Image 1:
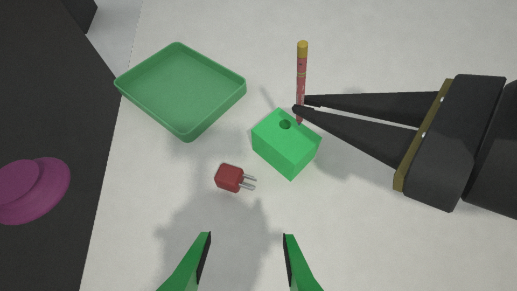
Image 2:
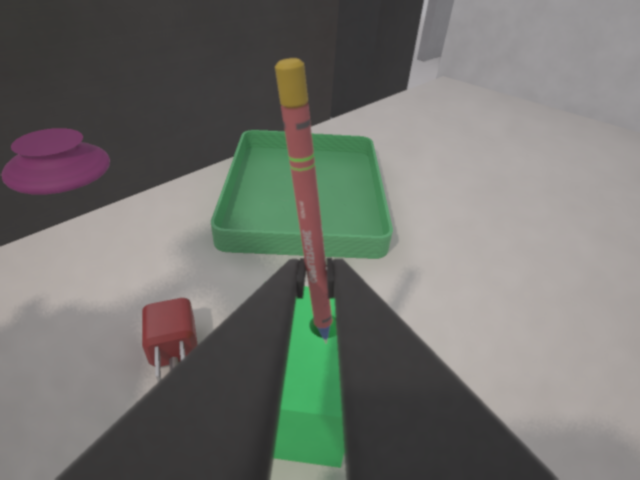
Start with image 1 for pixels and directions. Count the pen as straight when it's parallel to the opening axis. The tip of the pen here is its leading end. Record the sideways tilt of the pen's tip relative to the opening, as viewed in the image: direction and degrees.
Right, 5.8°

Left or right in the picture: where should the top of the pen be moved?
Right

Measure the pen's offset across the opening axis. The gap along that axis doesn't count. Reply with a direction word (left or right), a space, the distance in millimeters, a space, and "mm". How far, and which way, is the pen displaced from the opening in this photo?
right 16.7 mm

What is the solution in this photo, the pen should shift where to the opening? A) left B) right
A

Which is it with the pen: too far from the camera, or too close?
Too close to the camera, 8.3 mm.

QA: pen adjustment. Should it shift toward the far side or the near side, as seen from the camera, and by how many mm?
Far side, 8.3 mm

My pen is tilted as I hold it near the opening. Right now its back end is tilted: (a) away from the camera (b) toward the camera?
b

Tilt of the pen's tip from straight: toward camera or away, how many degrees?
Away, 6.8°
